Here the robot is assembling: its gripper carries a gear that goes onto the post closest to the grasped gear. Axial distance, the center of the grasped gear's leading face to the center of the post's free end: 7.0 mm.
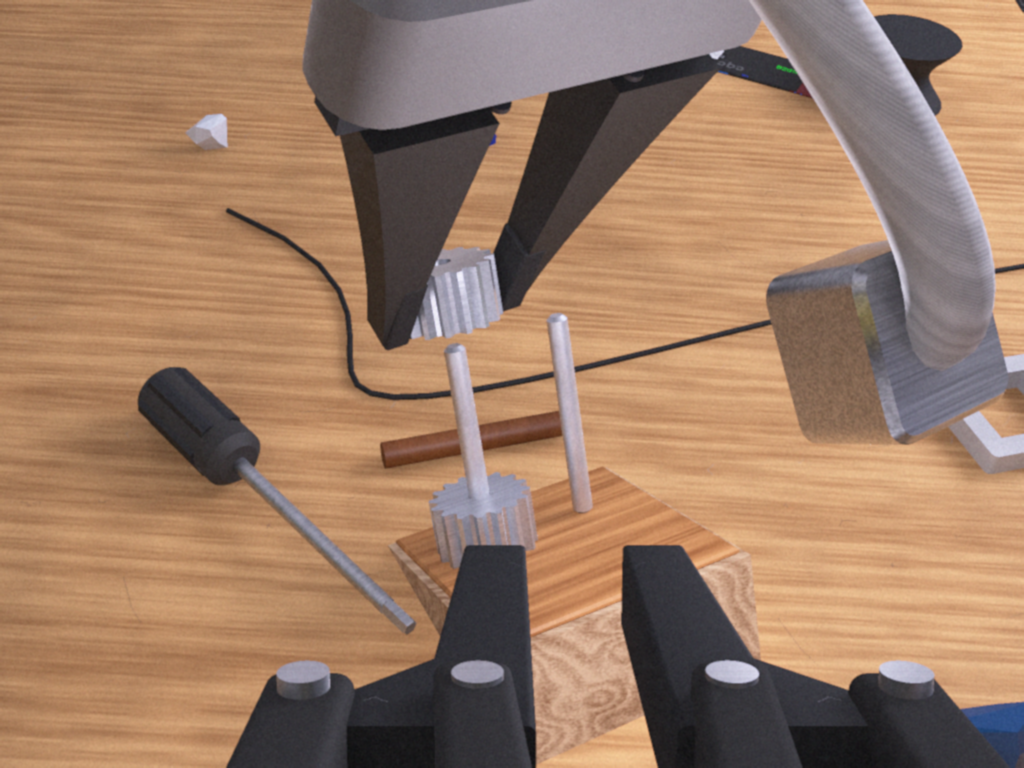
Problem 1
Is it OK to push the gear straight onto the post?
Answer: Yes. It's lined up and straight, so guide it straight on.
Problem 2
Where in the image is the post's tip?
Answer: (453, 345)
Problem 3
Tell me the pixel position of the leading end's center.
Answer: (449, 321)
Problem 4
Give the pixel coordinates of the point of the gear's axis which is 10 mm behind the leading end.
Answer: (443, 286)
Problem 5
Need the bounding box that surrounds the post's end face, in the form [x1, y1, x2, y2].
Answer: [447, 343, 460, 347]
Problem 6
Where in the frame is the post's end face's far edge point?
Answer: (453, 343)
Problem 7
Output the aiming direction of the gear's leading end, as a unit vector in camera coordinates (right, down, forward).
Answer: [0.15, 0.93, 0.34]
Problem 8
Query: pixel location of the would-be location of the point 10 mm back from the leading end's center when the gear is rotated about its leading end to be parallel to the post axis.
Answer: (443, 286)
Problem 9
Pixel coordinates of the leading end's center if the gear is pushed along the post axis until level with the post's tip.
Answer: (453, 345)
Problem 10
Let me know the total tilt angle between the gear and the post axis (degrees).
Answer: 0
